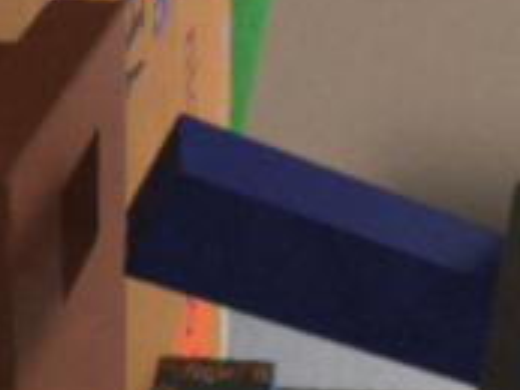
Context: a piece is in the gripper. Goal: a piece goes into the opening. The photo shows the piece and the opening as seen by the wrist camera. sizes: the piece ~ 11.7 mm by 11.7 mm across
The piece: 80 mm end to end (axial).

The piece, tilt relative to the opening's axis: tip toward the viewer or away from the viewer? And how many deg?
toward, 24°
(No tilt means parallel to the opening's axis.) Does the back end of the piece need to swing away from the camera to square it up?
No
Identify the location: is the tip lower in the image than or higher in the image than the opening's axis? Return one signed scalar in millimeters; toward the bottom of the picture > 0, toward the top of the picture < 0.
-2.5
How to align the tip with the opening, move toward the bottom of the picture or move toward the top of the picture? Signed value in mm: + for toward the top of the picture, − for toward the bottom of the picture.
-2.5
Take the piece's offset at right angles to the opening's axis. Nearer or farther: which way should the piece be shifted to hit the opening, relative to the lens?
Nearer
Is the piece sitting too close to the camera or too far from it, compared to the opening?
Too far
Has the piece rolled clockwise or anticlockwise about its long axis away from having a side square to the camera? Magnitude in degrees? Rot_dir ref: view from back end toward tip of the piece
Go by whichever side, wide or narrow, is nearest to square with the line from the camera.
anticlockwise, 28°
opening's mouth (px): (81, 213)
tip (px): (152, 190)
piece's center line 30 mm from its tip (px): (424, 285)
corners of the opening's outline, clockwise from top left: (99, 124), (99, 233), (62, 308), (60, 191)
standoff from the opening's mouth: 5.4 mm
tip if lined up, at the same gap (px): (141, 217)
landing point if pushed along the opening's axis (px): (94, 186)
